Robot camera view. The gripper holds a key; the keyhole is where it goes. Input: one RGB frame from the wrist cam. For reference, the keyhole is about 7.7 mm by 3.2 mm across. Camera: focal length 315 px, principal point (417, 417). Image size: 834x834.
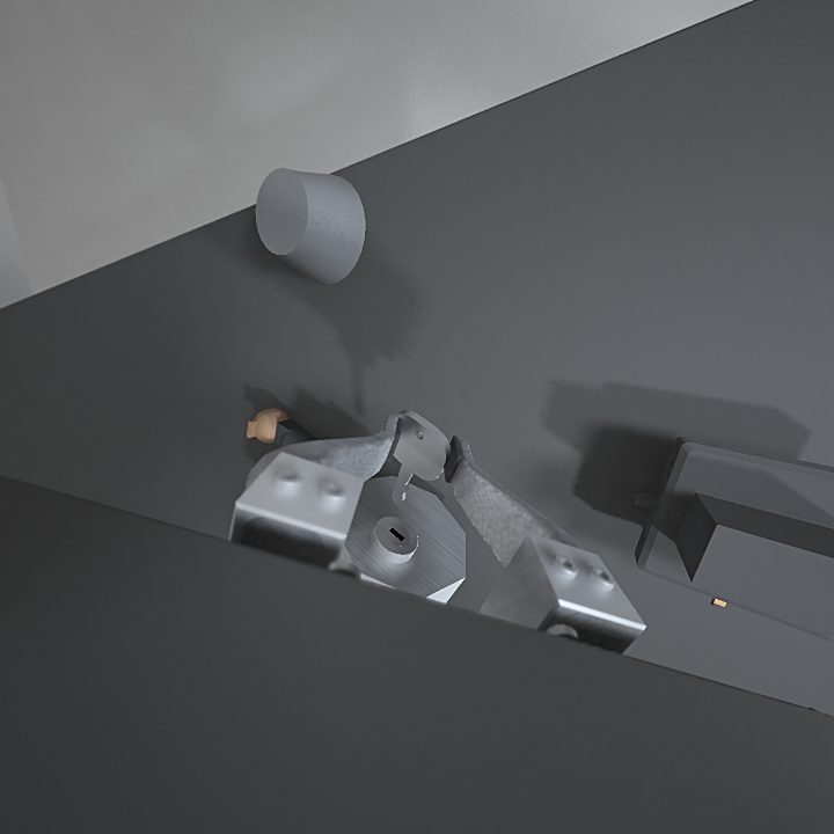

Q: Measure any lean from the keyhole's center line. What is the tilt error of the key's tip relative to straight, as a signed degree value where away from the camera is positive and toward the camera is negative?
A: +20°

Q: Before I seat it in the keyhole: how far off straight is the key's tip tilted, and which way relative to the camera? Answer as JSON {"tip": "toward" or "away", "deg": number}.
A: {"tip": "away", "deg": 20}

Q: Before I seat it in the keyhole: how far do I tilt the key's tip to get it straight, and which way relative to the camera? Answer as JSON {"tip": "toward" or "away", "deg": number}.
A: {"tip": "toward", "deg": 20}

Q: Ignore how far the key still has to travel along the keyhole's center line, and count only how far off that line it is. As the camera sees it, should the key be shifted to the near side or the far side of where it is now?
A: the near side

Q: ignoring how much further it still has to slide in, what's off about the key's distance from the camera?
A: it's too far

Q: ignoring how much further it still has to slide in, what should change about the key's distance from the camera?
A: make it closer

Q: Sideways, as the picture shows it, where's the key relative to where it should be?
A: Too far left

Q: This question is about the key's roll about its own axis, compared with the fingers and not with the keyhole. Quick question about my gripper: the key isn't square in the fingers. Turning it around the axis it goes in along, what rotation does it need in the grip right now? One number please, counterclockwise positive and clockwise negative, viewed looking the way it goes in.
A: 29°

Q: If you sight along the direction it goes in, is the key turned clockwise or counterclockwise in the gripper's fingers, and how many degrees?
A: Clockwise, 29 degrees

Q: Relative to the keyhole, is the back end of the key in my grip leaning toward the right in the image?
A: No

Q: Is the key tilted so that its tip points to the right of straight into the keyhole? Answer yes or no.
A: yes

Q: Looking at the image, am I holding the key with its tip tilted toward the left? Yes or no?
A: No
